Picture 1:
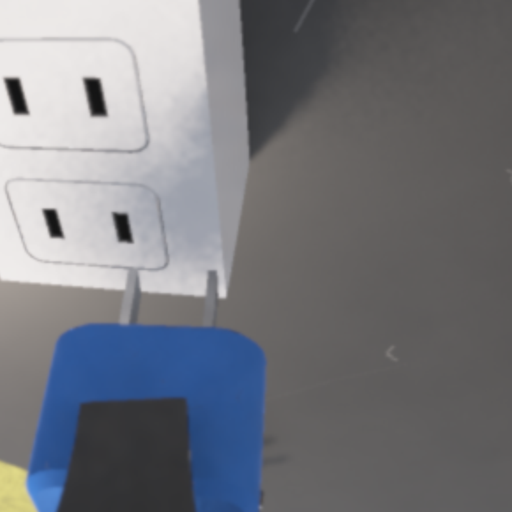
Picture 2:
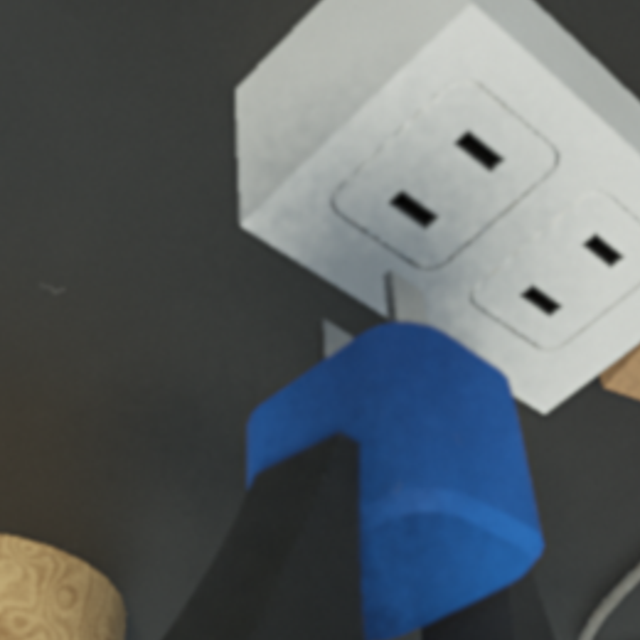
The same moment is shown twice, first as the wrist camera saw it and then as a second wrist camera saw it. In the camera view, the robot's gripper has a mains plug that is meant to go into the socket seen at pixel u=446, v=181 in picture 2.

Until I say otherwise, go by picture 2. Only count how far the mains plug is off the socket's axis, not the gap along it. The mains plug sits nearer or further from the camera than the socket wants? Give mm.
Further, 9.7 mm.

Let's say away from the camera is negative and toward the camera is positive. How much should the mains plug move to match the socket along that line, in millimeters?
+9.7 mm

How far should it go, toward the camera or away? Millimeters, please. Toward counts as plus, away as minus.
+9.7 mm

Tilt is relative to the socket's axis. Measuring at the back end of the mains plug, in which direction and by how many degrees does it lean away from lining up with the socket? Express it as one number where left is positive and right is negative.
+4°

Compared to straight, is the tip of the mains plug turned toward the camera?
Yes

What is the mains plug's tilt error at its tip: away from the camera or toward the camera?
The tip is off by 3° toward the camera.

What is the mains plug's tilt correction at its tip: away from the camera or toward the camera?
The tip needs 3° away from the camera.

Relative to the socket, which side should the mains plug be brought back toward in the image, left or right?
Right

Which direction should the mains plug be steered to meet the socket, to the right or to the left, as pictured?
It should be steered to the right.
